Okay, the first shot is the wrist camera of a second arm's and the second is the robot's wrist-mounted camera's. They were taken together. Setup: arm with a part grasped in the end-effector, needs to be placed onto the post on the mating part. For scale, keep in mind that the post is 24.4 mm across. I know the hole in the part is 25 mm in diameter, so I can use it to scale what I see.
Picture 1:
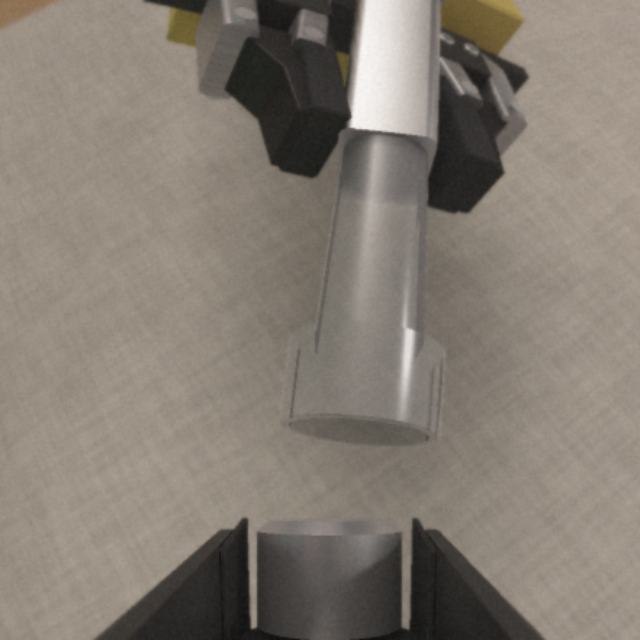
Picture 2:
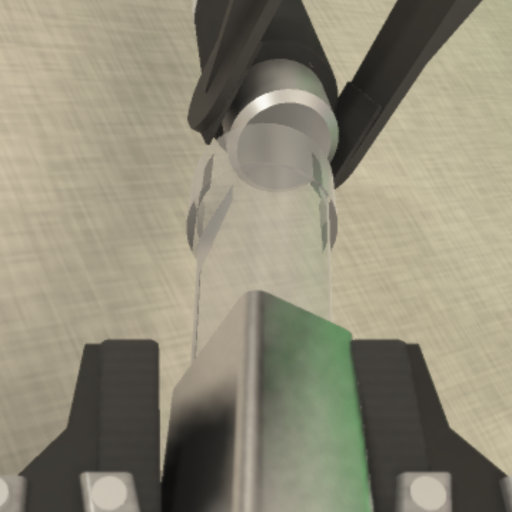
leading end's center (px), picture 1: (358, 432)
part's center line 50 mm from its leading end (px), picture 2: (259, 350)
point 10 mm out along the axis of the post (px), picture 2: (289, 170)
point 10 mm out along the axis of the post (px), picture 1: (329, 460)
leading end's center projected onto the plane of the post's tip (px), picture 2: (253, 152)
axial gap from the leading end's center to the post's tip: 15 mm
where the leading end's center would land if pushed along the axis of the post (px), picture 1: (359, 518)
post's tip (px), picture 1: (329, 519)
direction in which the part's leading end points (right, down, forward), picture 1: [-0.10, 0.96, -0.24]
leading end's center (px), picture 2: (261, 188)
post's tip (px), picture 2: (283, 147)
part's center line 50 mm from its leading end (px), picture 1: (381, 187)

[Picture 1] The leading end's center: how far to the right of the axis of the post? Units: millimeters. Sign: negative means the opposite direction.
5

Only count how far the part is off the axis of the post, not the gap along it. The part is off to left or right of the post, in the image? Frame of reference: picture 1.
Right
